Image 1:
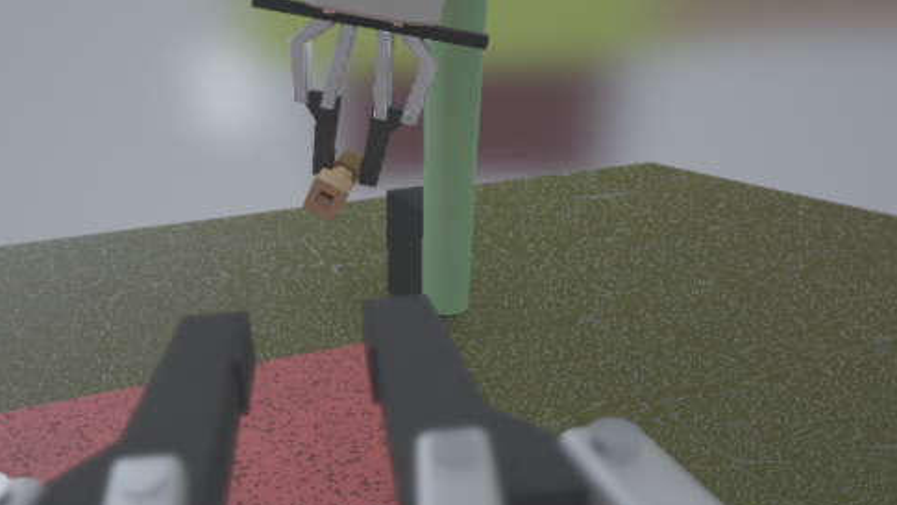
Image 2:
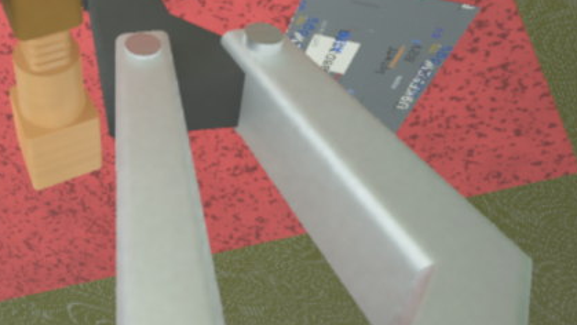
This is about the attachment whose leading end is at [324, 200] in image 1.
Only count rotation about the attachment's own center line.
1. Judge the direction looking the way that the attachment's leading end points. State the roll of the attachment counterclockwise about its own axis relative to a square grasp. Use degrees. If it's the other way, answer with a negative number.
16.4
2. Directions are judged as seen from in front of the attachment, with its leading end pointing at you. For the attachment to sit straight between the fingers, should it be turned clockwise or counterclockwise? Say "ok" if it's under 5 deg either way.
Counterclockwise
